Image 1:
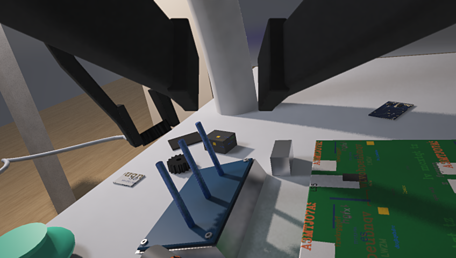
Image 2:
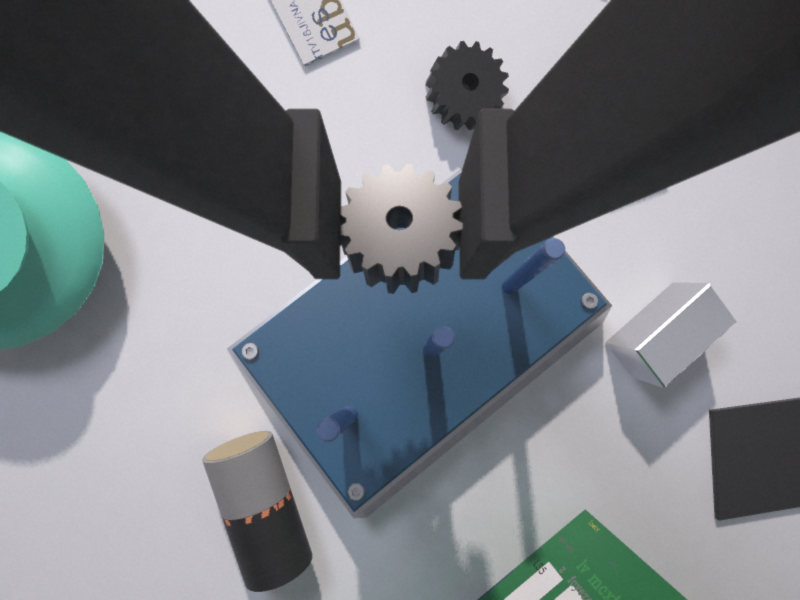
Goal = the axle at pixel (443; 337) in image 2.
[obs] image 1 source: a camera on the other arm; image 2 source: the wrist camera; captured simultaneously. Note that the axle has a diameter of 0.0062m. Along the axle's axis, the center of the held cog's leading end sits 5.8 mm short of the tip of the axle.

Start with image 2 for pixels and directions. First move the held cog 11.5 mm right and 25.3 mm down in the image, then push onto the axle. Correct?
No. Tilt the held cog's tail end 12 degrees down in the image, pivoting on its leading end. Then make that move, and push it straight on.
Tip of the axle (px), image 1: [180, 140]
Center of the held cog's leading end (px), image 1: [158, 137]
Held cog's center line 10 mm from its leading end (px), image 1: [152, 128]
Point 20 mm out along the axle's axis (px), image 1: [170, 120]
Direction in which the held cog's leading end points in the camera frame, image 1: [0.50, 0.86, 0.11]
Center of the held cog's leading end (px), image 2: [400, 239]
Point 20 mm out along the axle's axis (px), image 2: [450, 331]
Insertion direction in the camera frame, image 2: [0.00, 0.14, 0.99]
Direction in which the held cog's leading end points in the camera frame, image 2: [0.03, 0.34, 0.94]
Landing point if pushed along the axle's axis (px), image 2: [400, 244]
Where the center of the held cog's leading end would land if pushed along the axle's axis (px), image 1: [160, 143]
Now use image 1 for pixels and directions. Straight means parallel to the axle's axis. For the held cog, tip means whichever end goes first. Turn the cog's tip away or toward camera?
away
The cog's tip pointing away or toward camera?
toward
